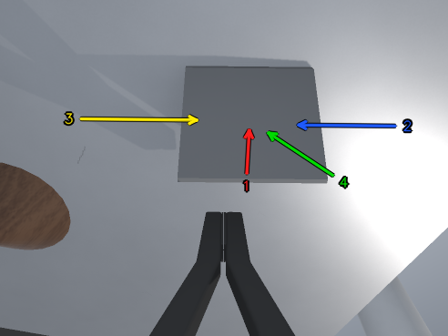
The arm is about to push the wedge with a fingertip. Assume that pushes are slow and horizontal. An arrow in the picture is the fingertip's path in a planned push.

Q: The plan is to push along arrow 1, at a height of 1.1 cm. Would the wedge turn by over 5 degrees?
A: No
